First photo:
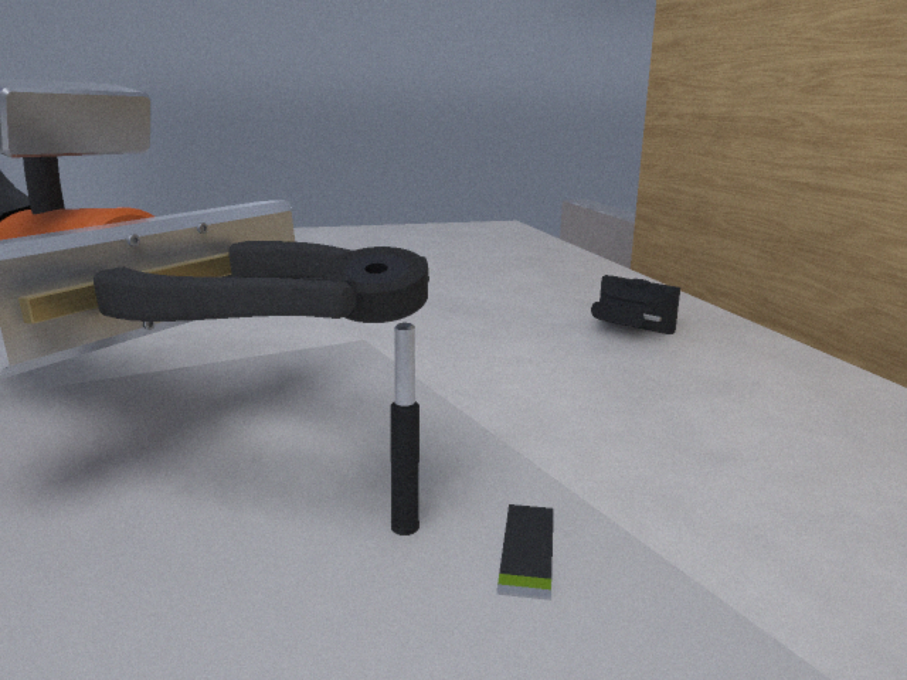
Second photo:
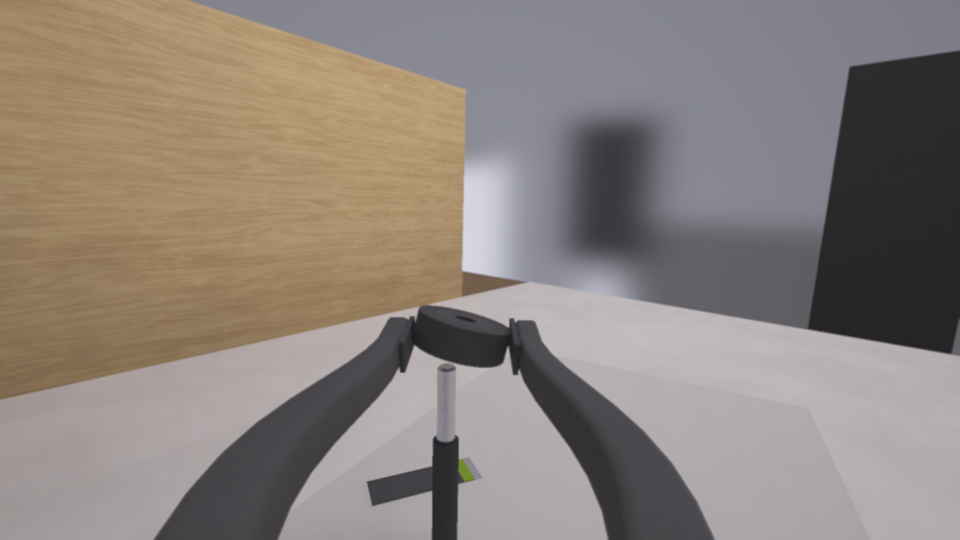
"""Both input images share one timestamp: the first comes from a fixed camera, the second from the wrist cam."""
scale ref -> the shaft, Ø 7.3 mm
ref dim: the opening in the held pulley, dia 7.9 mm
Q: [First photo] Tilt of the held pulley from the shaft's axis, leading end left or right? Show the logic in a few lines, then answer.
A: Leading end at (378, 298)
10 mm back along its center line: (376, 273)
If it were straight, that would be at (378, 270)
The difference has a component of 1.6 px left
At about 2.94 px/mm, that's 1.6 / 2.94 = 0.5 mm
Its upper end leans asin(0.5 / 10) = 3° that way, so its leading end points right
Final answer: right
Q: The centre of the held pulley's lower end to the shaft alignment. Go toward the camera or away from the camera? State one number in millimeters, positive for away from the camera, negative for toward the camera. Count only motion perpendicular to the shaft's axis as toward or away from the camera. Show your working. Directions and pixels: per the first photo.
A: The first photo: leading end at (378, 298), shaft at (404, 324)
The second photo: leading end at (457, 350), shaft at (446, 365)
Let g be the gap along the axis, d the offset away from the first photo's camera, and s the offset to the right in the first photo
s ≈ -8.9 mm
In the first photo it looks 9.1 mm out along the axis: 0.95 g + 0.3 d + 0.01 s = 9.1
In the second photo it looks 3.7 mm across the axis (right is positive): -0.85 d - 0.53 s = 3.7
Solving: g = 9.3 mm, d = 1.2 mm
Final answer: -1.2
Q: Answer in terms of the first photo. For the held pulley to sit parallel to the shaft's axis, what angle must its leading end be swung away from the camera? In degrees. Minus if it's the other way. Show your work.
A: If it were straight, the held pulley would be seen about 75° from end-on
It's seen about 61° from end-on
Its upper end leans 75 - 61 = 14° toward the camera, so its leading end points away from the camera
Final answer: -14
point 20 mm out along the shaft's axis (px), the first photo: (404, 269)
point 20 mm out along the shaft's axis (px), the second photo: (447, 315)
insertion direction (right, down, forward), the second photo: [-0.03, 0.99, 0.16]
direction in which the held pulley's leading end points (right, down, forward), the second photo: [-0.25, 0.97, 0.06]
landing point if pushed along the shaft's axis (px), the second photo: (457, 374)
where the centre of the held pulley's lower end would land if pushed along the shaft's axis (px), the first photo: (379, 324)
